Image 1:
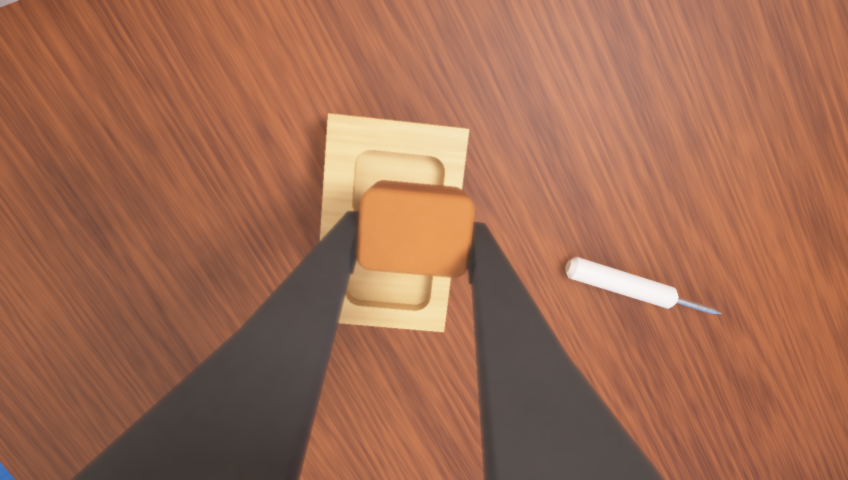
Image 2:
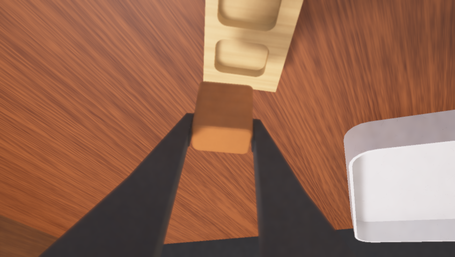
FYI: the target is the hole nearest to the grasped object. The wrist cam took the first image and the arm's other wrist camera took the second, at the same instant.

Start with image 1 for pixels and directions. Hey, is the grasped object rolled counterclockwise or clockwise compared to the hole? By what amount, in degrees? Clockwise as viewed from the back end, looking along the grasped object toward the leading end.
1° counterclockwise
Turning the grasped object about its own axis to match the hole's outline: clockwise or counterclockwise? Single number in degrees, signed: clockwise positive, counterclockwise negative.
1
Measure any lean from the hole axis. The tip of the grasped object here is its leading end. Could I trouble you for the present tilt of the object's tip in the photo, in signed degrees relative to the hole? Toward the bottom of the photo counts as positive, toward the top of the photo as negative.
+3°
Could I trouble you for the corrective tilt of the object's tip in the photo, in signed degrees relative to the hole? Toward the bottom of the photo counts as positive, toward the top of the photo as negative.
-3°
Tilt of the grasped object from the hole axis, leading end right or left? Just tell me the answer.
Right
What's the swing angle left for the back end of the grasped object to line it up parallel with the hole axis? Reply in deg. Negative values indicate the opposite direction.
-2
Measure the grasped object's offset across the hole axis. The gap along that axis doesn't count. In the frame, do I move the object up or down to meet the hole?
up
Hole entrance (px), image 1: (398, 188)
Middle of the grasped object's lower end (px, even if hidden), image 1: (416, 217)
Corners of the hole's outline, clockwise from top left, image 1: (356, 148), (447, 157), (439, 226), (350, 217)
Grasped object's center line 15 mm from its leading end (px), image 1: (415, 225)
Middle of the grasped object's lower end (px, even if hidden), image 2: (225, 95)
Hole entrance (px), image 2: (240, 59)
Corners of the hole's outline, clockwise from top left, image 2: (215, 37), (270, 45), (263, 78), (213, 71)
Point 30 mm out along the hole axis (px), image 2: (236, 95)
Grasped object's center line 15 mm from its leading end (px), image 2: (223, 119)
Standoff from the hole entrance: 35 mm
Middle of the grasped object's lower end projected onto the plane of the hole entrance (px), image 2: (231, 53)
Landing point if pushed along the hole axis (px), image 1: (413, 198)
